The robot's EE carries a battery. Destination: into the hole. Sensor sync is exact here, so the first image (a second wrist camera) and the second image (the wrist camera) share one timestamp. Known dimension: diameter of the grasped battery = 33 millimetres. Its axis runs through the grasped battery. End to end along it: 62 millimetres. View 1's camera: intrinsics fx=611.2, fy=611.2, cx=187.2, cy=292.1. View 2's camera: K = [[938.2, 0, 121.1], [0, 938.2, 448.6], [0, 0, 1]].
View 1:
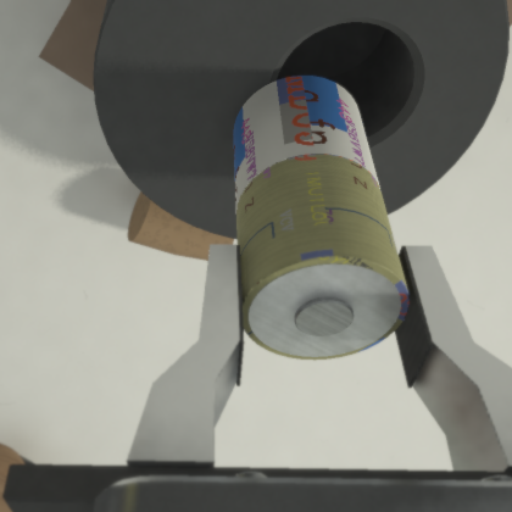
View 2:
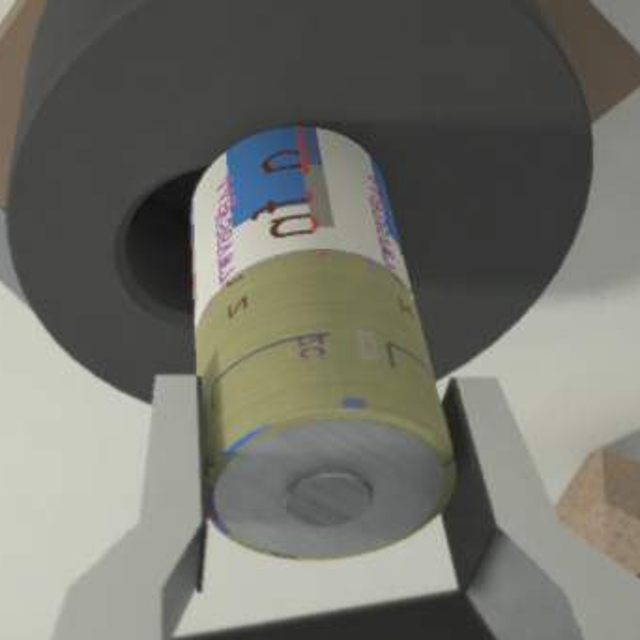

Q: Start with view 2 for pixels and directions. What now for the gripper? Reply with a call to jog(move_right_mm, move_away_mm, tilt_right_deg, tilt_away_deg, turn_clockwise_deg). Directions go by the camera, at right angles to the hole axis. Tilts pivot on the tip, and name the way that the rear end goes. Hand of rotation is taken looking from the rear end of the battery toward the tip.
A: jog(-12.6, 8.5, 0, 0, 0)
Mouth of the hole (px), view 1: [344, 93]
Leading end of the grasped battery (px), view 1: [296, 132]
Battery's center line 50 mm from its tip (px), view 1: [317, 273]
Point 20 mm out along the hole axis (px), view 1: [356, 141]
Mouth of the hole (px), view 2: [218, 254]
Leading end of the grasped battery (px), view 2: [286, 211]
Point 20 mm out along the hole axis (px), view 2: [223, 330]
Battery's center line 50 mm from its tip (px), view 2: [318, 430]
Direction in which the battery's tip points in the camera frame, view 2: [0.02, -0.77, 0.64]
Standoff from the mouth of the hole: 0.0014 m
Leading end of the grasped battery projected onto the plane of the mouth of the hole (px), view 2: [286, 206]
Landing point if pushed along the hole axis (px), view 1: [295, 128]
